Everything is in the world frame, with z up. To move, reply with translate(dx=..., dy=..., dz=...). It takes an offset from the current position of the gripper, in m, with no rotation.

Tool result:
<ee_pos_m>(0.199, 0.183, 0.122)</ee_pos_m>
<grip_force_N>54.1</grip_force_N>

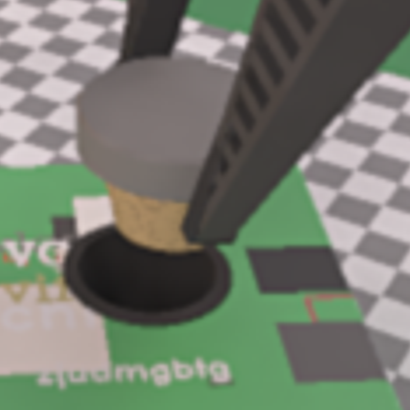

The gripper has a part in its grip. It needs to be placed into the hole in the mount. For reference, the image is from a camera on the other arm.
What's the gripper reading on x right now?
0.199 m
